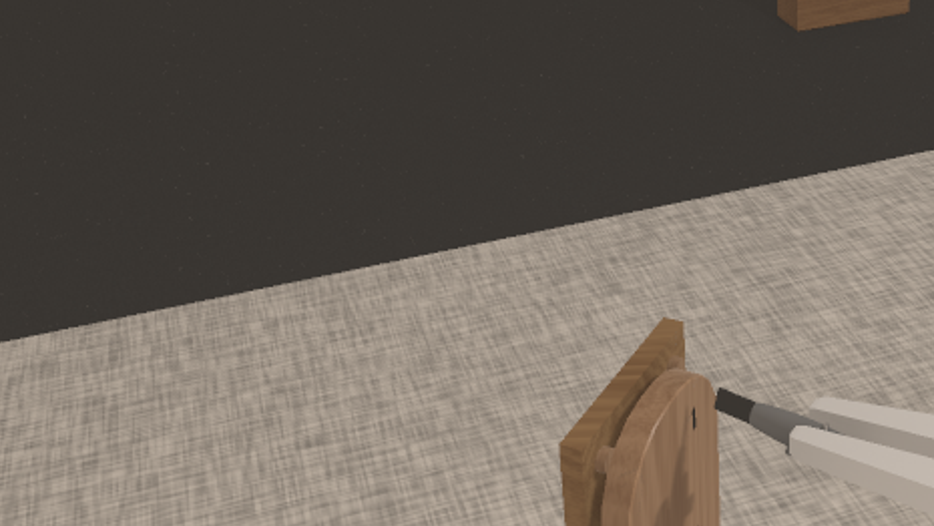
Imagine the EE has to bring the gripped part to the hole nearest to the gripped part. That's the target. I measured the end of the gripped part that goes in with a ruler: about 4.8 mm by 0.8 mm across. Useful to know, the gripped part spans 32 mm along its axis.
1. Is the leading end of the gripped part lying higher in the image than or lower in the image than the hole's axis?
Higher
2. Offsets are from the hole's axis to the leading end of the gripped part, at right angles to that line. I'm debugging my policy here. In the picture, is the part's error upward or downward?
Upward
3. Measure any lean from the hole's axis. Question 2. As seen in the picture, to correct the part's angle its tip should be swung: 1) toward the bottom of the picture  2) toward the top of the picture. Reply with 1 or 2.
1
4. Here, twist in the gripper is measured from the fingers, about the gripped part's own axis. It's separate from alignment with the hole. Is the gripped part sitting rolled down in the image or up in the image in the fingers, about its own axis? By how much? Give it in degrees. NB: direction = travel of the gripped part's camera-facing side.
Hard to tell from this view: probably between 40° up and 1° up. A closer look or another angle would help.
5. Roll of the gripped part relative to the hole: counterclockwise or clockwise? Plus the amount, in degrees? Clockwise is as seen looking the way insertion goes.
Hard to tell from this view: probably between 29° clockwise and 10° counterclockwise. I'd look again from closer, or from another side.
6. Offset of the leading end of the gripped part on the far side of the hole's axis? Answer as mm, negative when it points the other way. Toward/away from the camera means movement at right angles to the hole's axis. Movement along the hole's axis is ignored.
-6
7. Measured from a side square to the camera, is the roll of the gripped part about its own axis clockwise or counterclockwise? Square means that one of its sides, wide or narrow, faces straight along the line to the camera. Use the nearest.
Counterclockwise
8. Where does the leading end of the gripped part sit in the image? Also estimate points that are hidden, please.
[716, 397]
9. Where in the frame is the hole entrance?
[694, 418]
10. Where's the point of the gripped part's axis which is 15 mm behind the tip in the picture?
[783, 426]
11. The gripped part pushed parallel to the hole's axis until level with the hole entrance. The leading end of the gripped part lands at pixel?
[690, 391]
